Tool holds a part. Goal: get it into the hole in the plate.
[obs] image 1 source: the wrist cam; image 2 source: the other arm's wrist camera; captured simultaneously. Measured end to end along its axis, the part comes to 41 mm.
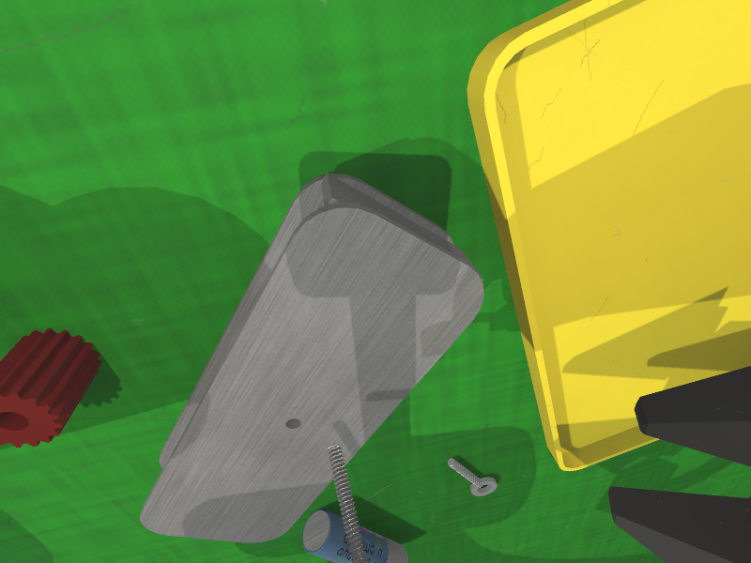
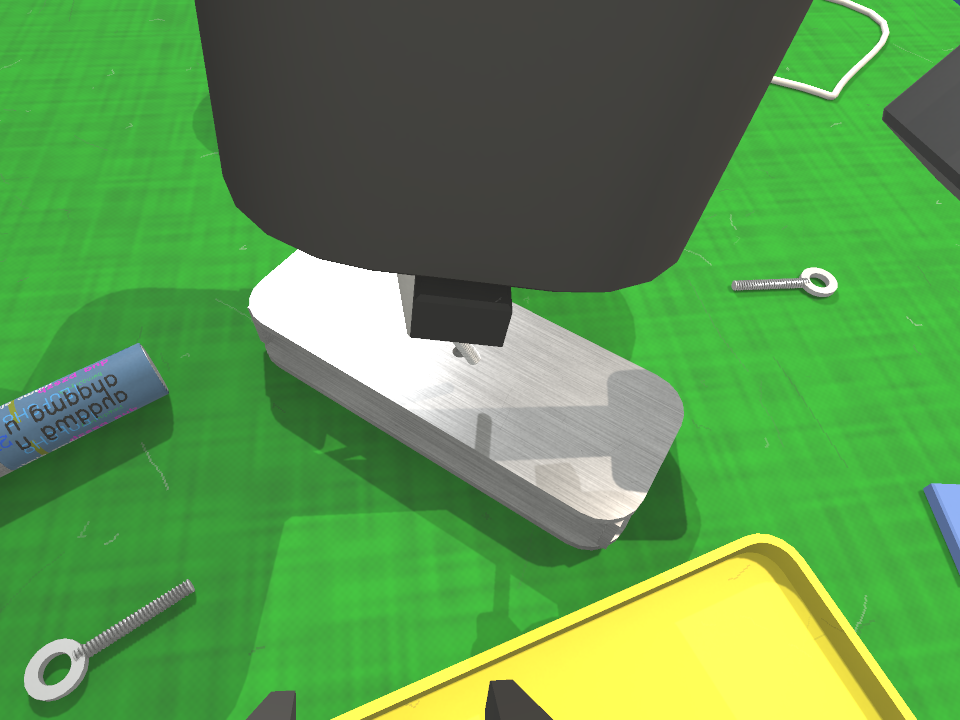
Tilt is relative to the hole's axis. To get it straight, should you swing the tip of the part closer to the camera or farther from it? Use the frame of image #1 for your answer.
farther

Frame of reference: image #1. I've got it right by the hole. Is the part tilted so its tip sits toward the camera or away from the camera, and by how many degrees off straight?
Tip toward the camera, 20°

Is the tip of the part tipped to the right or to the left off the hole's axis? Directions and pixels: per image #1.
left

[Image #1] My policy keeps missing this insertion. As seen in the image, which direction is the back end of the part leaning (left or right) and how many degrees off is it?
Right, 10 degrees

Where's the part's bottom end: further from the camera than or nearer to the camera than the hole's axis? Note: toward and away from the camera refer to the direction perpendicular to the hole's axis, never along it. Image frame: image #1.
nearer

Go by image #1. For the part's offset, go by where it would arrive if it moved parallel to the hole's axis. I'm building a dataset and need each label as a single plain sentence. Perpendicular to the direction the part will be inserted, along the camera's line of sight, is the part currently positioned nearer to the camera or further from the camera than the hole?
It is positioned nearer to the camera.
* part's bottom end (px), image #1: (333, 446)
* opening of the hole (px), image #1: (293, 423)
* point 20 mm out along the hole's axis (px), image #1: (292, 490)
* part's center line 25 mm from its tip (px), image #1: (358, 556)
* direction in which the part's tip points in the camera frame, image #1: [-0.29, -0.79, 0.54]
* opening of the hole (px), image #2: (459, 351)
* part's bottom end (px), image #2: (474, 358)
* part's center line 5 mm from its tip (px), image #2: (468, 350)
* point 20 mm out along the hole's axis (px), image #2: (461, 309)
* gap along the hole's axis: 12 mm
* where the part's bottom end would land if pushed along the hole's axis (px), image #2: (472, 382)
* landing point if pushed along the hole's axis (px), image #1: (330, 409)
